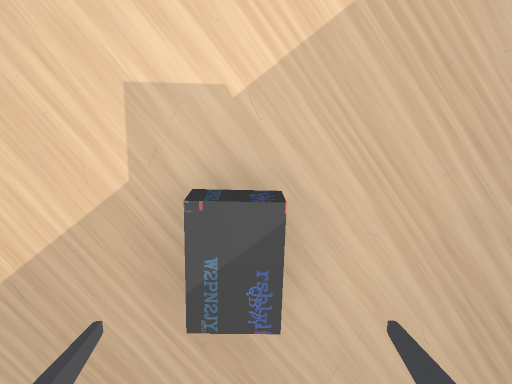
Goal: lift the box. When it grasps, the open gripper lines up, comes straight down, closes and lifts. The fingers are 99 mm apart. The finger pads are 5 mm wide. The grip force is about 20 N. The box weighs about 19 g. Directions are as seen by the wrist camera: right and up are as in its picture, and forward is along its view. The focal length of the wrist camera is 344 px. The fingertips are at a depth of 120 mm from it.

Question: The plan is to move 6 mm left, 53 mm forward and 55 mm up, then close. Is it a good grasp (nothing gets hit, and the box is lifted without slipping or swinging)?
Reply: No.

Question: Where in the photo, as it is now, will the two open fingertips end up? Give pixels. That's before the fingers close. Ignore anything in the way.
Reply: (139, 174) and (335, 175)
